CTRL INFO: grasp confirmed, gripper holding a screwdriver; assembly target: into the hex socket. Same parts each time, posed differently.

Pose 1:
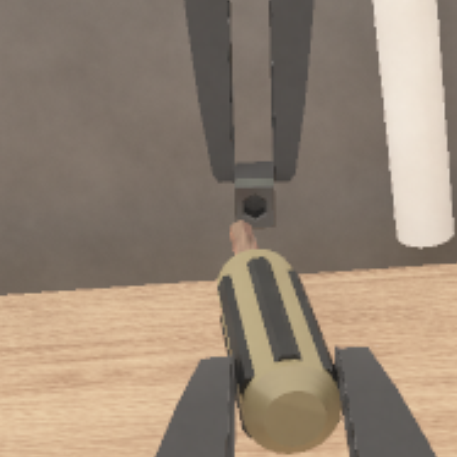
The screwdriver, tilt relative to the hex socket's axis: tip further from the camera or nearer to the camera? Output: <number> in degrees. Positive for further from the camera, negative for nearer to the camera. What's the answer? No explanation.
-1

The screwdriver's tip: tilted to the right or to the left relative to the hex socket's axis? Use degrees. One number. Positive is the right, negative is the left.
-6

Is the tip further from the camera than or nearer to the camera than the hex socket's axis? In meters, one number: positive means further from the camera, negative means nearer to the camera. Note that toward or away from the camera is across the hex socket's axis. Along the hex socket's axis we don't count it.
0.001

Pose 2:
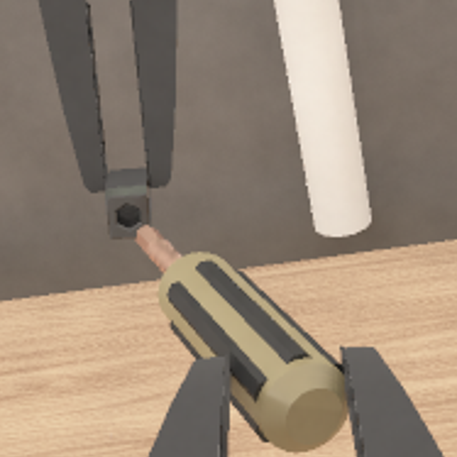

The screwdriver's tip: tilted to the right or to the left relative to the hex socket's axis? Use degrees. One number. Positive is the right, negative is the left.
-17

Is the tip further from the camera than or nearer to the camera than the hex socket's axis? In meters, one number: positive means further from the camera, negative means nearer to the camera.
0.000

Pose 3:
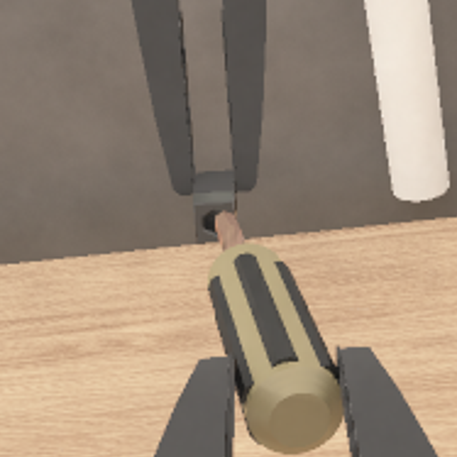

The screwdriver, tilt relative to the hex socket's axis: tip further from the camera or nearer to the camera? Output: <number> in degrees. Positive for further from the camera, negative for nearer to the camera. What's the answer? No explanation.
1

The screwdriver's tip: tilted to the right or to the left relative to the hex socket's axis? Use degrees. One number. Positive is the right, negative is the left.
-8

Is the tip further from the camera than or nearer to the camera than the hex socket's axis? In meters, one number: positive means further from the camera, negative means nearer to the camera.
-0.005

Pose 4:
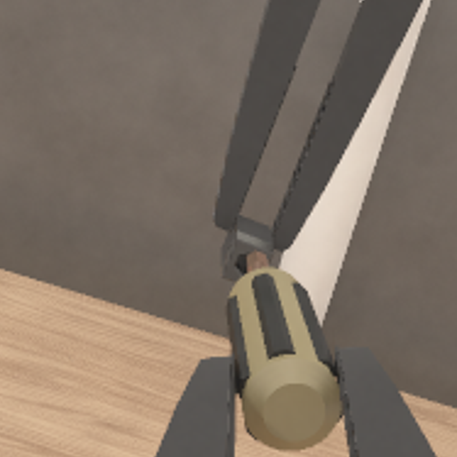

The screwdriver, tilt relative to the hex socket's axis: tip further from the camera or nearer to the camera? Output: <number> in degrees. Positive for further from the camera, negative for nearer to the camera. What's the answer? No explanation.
2

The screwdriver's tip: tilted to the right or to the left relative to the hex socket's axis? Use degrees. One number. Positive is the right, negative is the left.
-2

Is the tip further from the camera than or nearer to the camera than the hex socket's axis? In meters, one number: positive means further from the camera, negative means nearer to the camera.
-0.004

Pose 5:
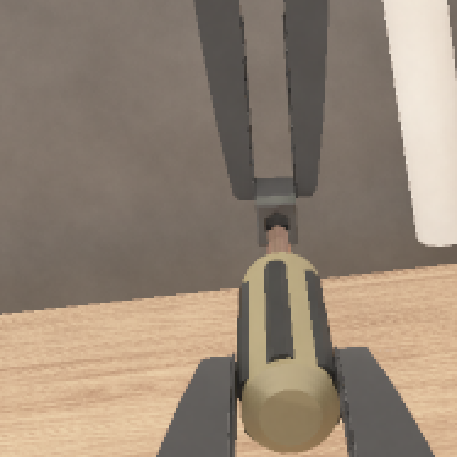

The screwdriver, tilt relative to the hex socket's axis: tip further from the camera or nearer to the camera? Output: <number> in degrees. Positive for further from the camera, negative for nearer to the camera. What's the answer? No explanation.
0

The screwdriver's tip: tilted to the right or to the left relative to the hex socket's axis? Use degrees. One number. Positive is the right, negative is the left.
0

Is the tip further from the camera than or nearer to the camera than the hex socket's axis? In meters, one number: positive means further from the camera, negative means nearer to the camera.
0.000

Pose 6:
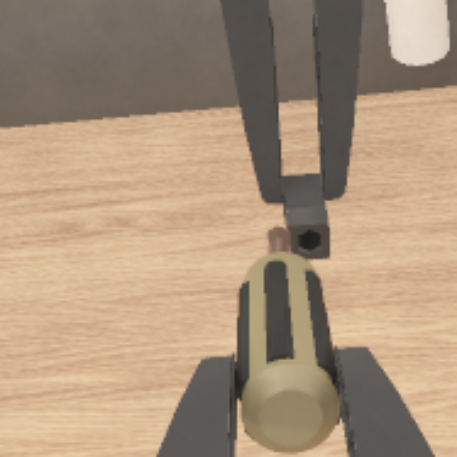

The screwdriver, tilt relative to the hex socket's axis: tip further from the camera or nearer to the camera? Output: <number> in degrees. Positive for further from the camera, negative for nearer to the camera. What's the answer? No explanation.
14

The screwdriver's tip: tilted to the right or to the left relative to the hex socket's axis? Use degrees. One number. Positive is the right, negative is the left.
1

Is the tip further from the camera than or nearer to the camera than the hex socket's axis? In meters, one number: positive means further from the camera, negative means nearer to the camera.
-0.006

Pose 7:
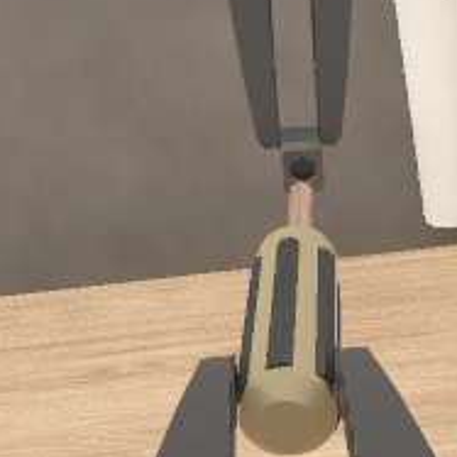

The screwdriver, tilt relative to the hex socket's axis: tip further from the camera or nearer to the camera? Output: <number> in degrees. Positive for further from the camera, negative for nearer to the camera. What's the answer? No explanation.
-7

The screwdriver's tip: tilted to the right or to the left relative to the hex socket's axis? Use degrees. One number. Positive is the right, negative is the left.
5

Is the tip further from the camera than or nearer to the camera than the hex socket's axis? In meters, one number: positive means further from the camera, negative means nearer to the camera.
0.001

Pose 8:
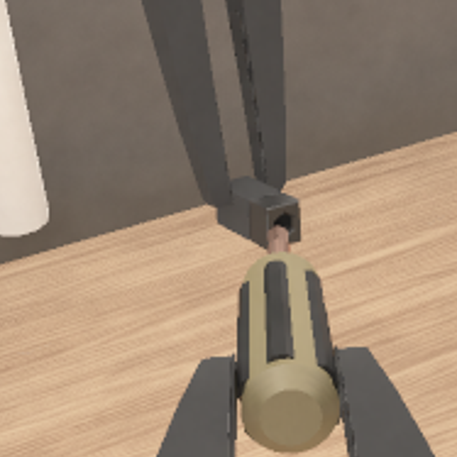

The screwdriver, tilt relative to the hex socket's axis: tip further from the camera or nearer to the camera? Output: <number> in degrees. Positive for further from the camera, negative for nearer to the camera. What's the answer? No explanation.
28

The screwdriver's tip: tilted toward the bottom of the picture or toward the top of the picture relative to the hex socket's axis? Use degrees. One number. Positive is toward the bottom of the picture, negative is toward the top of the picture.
-15

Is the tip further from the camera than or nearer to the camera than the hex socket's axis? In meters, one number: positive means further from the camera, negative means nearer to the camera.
-0.003
